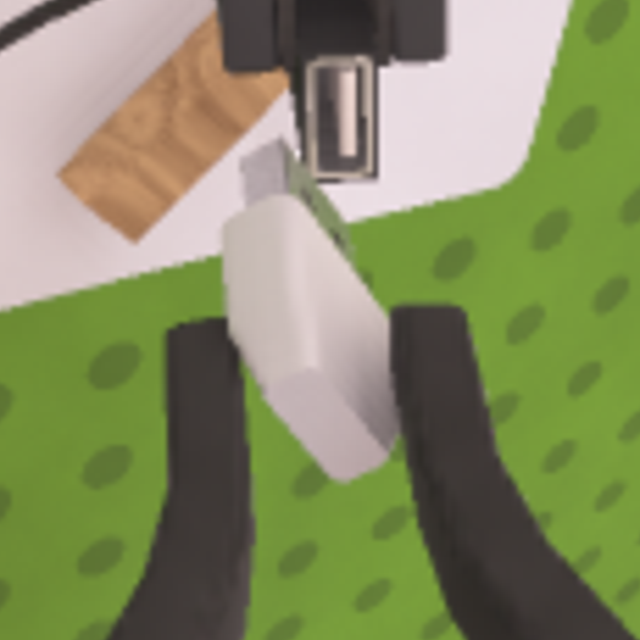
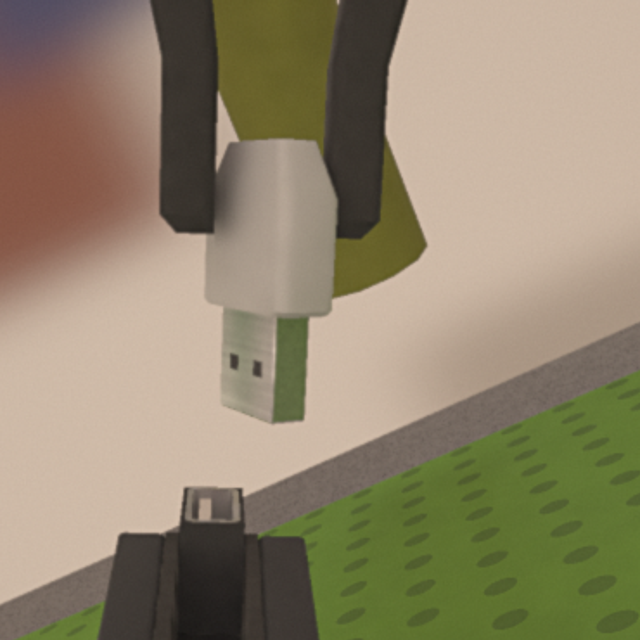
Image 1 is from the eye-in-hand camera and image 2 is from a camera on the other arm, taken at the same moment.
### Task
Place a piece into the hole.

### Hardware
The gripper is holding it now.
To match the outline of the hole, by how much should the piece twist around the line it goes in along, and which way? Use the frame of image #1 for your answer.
Clockwise, 28°.
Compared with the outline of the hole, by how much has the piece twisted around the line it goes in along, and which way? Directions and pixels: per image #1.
Anticlockwise, 28°.
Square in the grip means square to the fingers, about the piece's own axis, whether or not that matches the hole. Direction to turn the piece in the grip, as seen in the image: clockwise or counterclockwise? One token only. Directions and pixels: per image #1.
clockwise
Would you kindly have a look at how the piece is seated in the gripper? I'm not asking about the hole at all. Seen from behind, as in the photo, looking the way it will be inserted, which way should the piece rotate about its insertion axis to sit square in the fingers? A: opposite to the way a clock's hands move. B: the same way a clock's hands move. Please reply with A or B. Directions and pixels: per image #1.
B
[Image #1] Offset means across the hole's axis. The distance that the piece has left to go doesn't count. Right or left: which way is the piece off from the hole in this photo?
It's off to the left.
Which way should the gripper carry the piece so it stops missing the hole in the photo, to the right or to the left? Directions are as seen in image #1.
It should carry it to the right.
